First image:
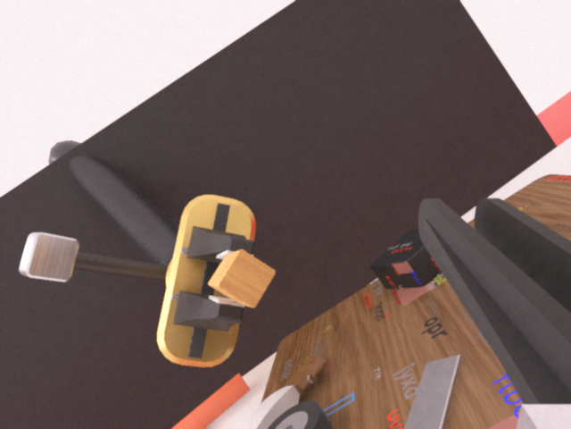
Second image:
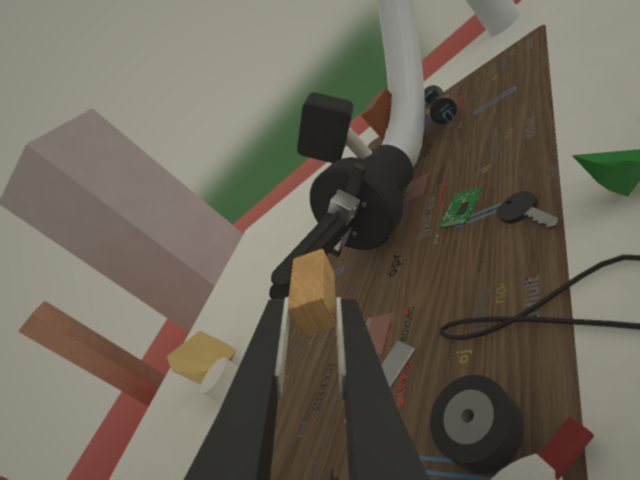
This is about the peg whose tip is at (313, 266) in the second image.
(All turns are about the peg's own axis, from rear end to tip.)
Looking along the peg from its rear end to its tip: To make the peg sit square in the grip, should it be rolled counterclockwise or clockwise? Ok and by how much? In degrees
Clockwise, 22°
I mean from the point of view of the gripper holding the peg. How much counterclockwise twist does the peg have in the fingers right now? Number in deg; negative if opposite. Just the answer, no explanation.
22
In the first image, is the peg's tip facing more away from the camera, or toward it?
Toward
